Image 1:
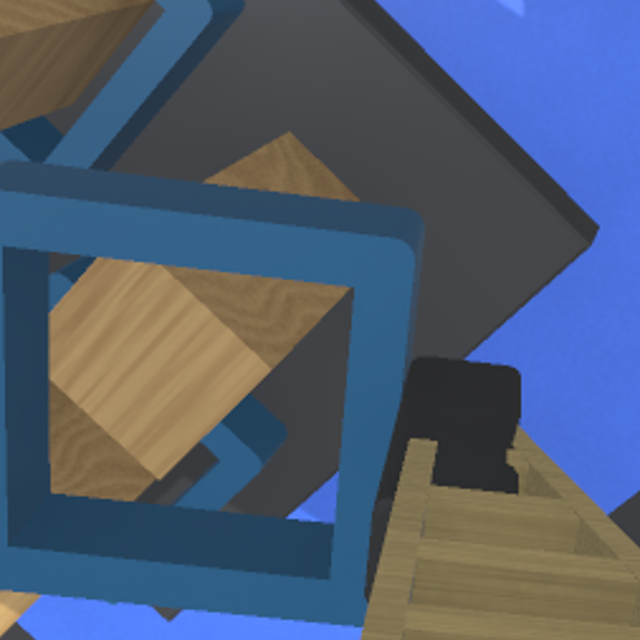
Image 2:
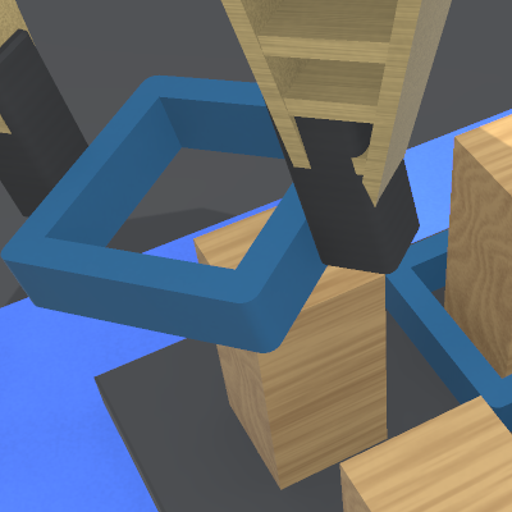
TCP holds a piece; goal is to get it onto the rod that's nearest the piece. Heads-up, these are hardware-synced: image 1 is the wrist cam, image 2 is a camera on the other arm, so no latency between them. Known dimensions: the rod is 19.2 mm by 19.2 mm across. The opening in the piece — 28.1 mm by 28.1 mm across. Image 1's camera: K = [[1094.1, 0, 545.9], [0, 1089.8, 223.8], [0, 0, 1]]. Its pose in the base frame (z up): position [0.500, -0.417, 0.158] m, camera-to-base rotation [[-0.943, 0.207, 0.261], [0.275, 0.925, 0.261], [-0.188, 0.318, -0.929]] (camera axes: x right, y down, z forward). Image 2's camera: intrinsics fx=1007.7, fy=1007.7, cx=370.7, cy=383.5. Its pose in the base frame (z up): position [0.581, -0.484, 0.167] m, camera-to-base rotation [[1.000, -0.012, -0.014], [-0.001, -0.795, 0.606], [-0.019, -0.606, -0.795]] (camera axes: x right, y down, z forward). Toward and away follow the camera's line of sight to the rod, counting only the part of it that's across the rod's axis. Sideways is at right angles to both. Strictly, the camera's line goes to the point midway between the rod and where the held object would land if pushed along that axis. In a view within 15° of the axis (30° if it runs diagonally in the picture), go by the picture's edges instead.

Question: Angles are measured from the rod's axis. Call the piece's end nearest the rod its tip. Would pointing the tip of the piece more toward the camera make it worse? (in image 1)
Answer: No

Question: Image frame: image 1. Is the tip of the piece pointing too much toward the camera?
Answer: No

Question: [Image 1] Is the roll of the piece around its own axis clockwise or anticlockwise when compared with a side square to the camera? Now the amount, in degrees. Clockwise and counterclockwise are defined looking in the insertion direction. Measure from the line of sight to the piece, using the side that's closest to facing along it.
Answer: anticlockwise, 27°

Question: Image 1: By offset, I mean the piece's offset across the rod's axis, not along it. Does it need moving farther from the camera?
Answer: Yes.

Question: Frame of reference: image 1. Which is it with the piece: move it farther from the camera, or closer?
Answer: Move it farther from the camera, 7.6 mm.
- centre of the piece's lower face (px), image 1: (204, 376)
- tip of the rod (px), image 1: (141, 359)
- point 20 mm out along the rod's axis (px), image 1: (10, 466)
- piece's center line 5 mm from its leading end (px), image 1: (188, 401)
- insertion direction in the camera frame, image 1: [0.19, -0.32, 0.93]
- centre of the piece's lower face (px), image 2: (216, 225)
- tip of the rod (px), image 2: (287, 256)
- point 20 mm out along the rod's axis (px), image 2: (273, 137)
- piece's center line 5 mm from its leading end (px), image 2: (203, 197)
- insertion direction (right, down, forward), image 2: [0.02, 0.61, 0.80]
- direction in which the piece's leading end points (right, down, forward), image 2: [0.21, 0.62, 0.76]
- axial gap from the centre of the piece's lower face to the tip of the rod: 4.5 mm
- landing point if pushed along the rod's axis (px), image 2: (221, 250)
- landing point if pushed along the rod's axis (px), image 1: (227, 355)
